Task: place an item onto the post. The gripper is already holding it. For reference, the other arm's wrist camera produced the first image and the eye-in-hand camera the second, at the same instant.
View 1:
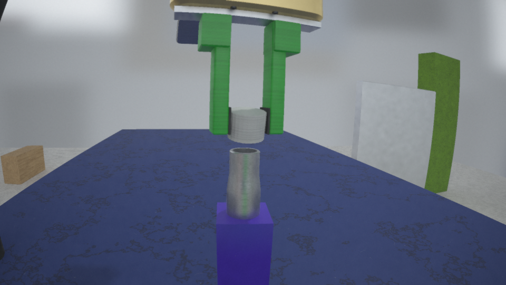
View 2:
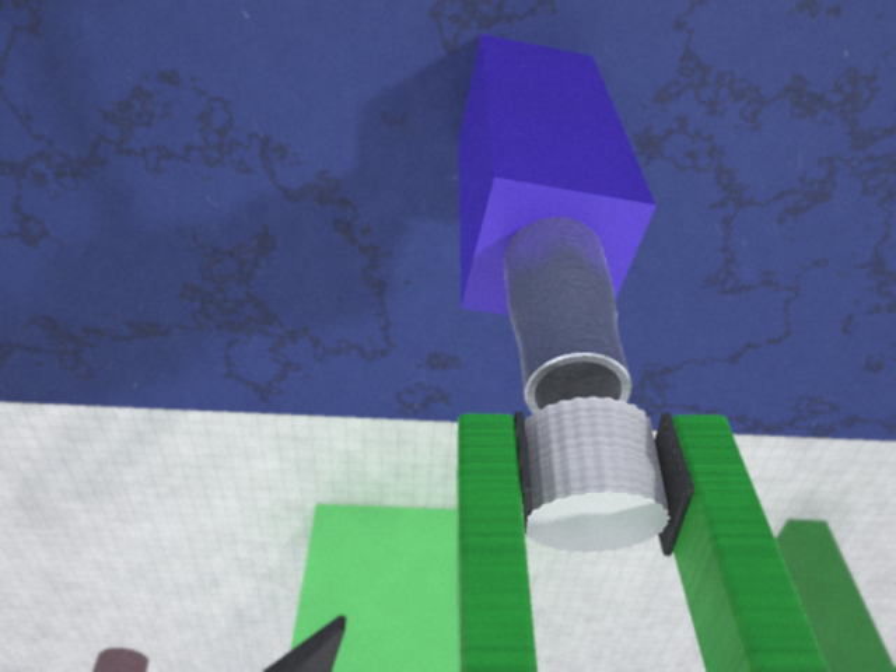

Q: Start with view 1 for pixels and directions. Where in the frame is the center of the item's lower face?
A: (245, 137)

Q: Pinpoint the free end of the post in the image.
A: (244, 150)

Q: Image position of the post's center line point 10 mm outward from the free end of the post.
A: (245, 138)

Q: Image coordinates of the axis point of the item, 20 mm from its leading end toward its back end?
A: (247, 113)

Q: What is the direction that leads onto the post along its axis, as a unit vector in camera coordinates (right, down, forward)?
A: [-0.04, 0.99, 0.17]

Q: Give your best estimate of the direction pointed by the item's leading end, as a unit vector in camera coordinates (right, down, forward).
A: [-0.08, 0.94, 0.34]

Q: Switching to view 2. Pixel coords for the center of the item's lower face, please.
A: (583, 433)

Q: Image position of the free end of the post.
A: (578, 393)

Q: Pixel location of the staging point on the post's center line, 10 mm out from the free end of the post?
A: (583, 424)

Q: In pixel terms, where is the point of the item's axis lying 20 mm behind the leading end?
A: (594, 515)

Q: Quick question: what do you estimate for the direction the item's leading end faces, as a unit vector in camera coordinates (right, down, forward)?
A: [0.01, -0.78, 0.63]

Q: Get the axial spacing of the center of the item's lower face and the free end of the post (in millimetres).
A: 11.5 mm

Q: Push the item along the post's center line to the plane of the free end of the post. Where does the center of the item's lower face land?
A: (577, 397)

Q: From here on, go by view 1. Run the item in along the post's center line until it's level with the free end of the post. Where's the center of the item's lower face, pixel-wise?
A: (245, 150)

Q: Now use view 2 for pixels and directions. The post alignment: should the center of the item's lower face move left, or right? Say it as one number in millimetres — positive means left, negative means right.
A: -0.4

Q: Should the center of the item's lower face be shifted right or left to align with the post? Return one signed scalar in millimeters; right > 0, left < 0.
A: 0.4

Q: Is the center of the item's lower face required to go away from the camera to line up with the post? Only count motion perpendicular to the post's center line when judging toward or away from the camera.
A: No

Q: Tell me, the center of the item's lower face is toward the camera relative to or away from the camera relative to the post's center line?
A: Away

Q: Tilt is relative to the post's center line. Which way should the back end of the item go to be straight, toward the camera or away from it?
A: Toward the camera, by 10°.

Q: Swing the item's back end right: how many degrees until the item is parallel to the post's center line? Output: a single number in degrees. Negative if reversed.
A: 3

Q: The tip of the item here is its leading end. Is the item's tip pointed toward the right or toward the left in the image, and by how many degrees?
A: Toward the right, 3°

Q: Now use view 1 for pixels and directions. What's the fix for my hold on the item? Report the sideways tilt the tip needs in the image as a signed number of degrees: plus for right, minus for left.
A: 3°

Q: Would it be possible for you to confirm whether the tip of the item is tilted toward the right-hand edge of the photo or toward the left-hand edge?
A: It is tilted toward the left-hand edge.

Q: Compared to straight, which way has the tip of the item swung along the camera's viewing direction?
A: Away from the camera
